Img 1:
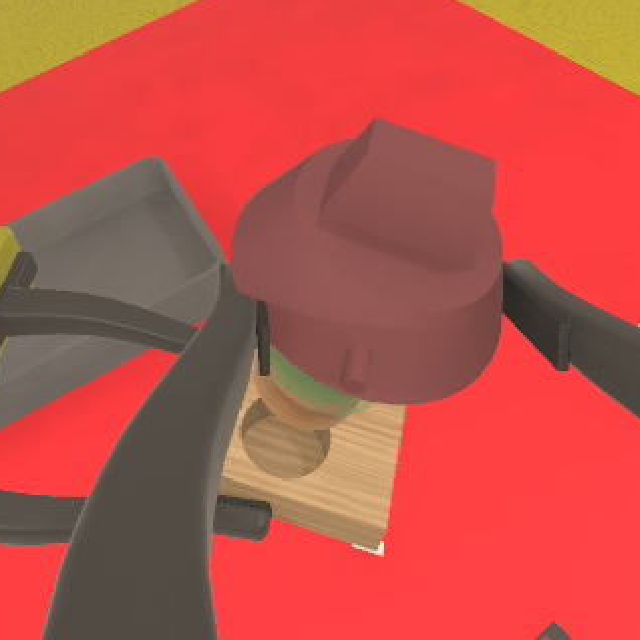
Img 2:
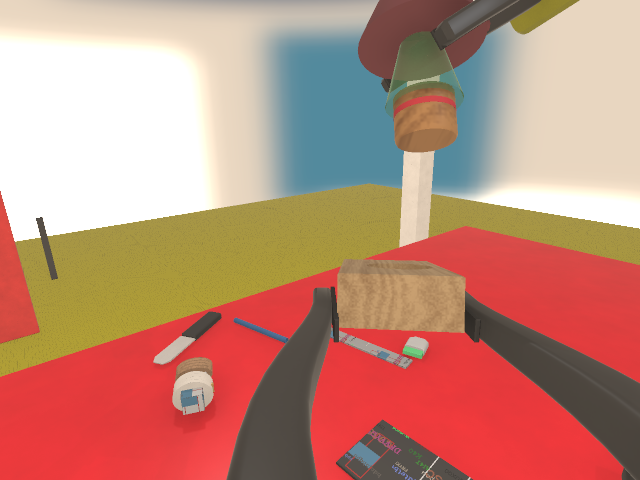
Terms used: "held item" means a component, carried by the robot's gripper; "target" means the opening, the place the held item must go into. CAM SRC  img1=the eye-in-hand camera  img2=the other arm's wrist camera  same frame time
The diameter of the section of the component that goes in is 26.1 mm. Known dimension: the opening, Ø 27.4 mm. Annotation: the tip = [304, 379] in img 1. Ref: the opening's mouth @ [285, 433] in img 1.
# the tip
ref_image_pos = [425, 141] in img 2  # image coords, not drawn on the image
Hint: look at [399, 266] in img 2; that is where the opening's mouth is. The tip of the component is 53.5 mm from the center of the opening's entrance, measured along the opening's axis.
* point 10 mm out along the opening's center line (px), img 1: [288, 417]
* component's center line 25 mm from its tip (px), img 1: [336, 325]
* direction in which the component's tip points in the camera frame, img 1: [-0.21, 0.69, 0.70]
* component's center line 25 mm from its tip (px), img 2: [422, 87]
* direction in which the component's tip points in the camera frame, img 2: [0.01, 0.99, -0.16]
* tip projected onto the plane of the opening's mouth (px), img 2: [423, 266]
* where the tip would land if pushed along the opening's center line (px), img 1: [286, 470]
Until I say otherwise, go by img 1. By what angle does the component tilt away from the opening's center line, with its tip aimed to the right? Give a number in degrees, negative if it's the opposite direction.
-10
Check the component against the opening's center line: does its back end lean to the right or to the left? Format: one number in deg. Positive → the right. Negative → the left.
10
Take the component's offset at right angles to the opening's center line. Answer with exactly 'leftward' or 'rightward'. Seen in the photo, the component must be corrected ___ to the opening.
leftward
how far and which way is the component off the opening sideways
2.3 mm right
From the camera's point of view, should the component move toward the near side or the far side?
Toward the far side.
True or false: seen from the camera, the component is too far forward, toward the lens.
True
